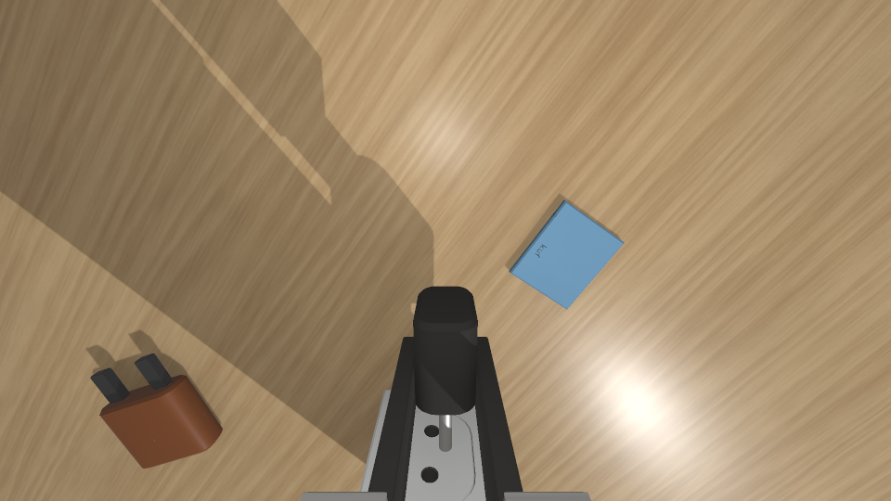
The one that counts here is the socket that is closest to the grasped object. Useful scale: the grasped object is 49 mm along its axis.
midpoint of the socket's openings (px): (430, 451)
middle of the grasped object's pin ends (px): (445, 426)
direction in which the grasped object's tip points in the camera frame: [0.00, 0.96, 0.27]
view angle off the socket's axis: 42°
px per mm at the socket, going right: 2.7
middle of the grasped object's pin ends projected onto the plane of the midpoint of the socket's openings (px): (443, 451)
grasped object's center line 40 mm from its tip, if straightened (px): (454, 329)

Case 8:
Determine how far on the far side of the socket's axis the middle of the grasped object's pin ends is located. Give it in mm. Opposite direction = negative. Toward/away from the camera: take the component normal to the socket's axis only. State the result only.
0.6

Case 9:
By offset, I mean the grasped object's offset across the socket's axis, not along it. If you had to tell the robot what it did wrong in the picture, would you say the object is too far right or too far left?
I'd say it's too far right.

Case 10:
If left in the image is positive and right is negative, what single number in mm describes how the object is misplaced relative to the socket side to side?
-4.6 mm

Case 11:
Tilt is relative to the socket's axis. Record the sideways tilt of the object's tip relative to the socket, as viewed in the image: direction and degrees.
Right, 4°

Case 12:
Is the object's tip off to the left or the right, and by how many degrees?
The right, 4°

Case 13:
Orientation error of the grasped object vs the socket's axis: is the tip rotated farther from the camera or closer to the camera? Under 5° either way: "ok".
ok

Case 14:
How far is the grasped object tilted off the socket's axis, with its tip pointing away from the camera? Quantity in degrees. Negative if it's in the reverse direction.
-2
